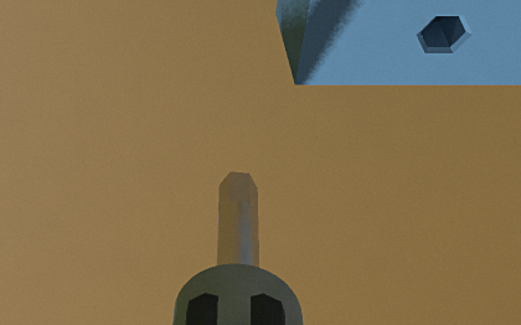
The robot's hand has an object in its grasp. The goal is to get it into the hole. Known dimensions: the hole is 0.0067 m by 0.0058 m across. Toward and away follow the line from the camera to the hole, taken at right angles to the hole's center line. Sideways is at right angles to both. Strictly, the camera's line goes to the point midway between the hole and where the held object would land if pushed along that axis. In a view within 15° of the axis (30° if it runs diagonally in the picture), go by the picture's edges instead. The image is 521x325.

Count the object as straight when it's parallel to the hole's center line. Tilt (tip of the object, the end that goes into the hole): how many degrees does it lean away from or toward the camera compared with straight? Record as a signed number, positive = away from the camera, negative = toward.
18°

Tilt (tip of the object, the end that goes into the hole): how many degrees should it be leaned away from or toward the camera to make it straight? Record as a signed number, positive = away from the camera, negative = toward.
-18°

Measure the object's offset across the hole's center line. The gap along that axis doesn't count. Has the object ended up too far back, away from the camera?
Yes

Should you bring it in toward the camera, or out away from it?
In toward the camera

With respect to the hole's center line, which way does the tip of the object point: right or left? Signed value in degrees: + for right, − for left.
3

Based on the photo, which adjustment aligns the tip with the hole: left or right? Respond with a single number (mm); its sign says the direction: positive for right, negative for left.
35

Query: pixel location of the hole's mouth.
(444, 34)

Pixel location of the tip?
(238, 185)

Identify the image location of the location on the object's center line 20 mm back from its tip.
(237, 252)

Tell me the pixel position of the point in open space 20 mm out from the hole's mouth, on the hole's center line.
(484, 123)

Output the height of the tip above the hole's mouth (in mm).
8

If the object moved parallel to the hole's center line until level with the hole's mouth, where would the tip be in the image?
(231, 150)
